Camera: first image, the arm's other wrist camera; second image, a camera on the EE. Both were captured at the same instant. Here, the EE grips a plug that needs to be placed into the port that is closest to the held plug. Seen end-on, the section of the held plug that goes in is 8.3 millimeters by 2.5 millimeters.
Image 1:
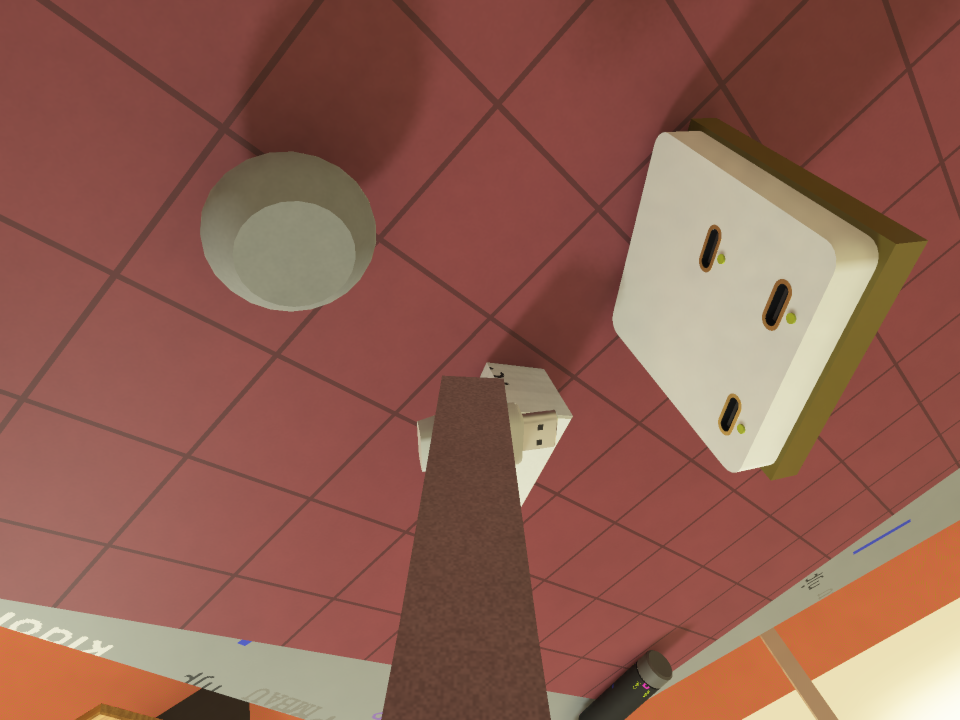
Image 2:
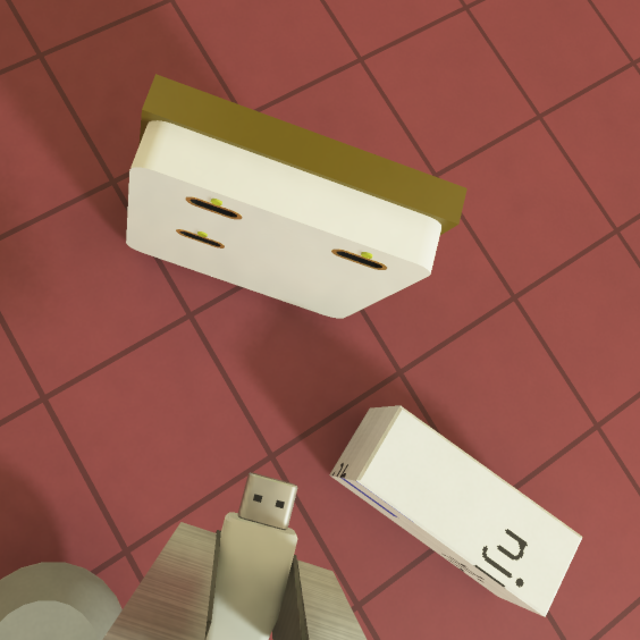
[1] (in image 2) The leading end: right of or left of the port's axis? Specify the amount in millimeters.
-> left, 4.0 mm

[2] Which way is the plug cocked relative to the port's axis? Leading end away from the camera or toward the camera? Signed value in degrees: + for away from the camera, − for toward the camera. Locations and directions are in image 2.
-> -6.3

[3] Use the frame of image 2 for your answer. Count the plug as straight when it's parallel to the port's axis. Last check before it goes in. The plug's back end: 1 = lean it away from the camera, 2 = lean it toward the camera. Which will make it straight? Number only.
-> 2
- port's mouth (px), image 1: [729, 414]
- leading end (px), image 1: [554, 428]
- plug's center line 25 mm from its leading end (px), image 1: [422, 446]
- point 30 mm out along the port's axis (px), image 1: [599, 439]
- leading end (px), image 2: [273, 478]
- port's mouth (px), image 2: [359, 259]
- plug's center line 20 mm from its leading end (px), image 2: [240, 608]
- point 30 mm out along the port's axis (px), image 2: [313, 428]
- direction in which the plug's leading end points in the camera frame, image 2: [0.26, -0.95, 0.19]
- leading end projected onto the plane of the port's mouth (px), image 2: [336, 254]
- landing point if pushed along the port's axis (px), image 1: [731, 396]

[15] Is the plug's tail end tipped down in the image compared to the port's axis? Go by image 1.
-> no

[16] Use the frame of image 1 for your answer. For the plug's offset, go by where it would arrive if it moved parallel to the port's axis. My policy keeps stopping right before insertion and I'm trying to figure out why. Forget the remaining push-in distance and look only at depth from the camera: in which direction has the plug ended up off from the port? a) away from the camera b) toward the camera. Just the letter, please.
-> b

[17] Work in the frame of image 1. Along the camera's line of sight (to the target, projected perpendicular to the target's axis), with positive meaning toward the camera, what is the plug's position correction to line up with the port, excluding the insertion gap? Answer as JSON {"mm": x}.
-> {"mm": -2.0}
